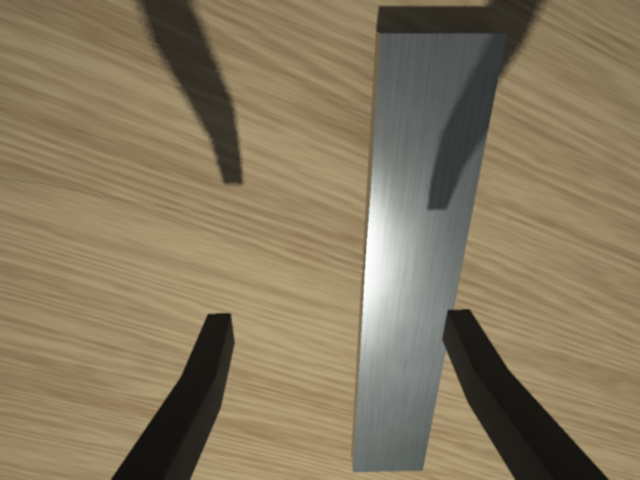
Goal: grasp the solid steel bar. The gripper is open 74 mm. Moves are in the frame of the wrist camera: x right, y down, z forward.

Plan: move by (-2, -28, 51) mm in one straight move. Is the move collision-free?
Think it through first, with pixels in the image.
Path of the gripper's tip: (339, 327) to (331, 244)
Height above the table: 60 mm to 1 mm
After 48 mm, a finger hits the solid steel bar at (433, 241).
Answer: No

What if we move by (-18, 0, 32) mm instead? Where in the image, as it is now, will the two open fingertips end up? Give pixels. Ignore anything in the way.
(206, 313) and (380, 310)

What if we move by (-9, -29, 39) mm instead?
(230, 245) and (398, 243)

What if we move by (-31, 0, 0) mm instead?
(143, 329) and (355, 325)

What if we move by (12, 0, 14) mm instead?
(273, 321) and (466, 318)

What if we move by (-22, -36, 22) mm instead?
(188, 228) and (373, 226)

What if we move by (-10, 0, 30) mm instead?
(222, 314) and (399, 311)

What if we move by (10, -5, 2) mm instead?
(261, 313) and (470, 310)

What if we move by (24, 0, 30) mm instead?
(304, 314) and (480, 311)
